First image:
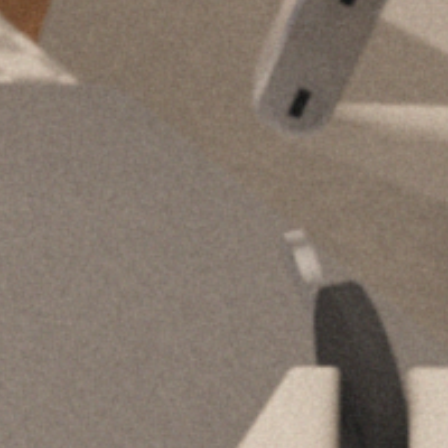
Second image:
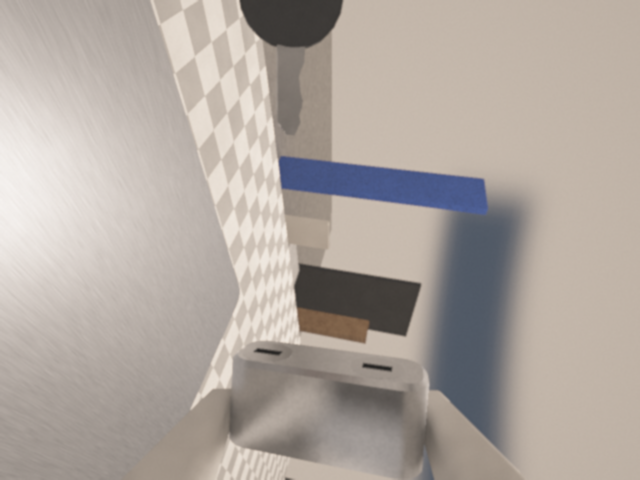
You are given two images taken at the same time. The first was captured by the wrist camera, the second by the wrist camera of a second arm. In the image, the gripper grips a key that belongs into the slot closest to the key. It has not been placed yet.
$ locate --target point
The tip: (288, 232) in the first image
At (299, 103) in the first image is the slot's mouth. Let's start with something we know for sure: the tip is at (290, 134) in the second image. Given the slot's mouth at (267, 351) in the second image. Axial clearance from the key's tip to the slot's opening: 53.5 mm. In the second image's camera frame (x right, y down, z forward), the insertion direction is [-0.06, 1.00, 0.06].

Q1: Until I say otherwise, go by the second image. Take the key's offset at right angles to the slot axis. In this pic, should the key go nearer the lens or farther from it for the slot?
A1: Nearer
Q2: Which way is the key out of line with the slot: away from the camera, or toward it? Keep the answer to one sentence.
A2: It is out of line away from the camera.
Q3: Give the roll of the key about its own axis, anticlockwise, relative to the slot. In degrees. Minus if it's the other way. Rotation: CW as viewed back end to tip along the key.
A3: 24.6
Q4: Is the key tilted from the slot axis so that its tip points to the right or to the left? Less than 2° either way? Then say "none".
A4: Right
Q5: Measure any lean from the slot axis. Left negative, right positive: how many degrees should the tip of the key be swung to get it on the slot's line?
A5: -2.9°
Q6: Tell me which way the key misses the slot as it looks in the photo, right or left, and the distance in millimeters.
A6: Right, 2.8 millimeters
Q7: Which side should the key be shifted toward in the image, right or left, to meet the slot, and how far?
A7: Left, 2.8 mm
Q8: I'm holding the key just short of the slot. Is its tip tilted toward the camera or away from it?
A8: Away from the camera.
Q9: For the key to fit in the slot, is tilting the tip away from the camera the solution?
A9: No
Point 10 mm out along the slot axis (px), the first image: (300, 124)
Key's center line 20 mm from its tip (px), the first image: (329, 326)
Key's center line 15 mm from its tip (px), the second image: (290, 67)
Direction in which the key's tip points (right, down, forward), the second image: [-0.03, 0.95, 0.32]
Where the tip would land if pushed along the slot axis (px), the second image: (279, 348)
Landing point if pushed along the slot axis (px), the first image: (286, 90)
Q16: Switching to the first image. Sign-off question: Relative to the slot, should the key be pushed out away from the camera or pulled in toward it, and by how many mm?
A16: Out away from the camera, 3.1 mm
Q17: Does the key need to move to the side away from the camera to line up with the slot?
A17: Yes
